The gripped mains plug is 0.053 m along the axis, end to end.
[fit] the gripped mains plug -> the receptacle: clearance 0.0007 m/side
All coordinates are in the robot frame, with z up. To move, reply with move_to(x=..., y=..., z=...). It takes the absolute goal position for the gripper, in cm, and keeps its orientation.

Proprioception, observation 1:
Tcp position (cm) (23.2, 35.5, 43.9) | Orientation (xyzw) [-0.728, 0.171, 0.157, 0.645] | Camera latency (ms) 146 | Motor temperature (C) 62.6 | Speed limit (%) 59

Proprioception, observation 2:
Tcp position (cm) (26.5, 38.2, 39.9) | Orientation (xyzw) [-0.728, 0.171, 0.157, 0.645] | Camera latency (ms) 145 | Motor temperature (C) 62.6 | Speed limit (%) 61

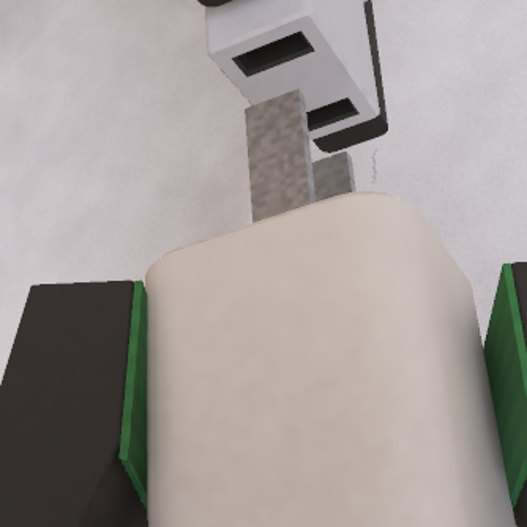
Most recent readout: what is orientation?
[-0.728, 0.171, 0.157, 0.645]
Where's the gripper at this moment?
(26.5, 38.2, 39.9)
